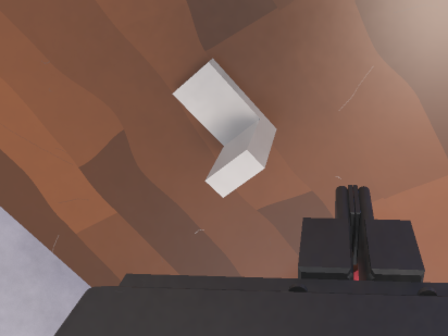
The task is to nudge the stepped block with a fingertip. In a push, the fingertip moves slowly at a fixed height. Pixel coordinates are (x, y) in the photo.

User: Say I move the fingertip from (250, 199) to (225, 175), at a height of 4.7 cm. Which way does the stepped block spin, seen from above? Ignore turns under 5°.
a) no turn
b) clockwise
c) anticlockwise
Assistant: b
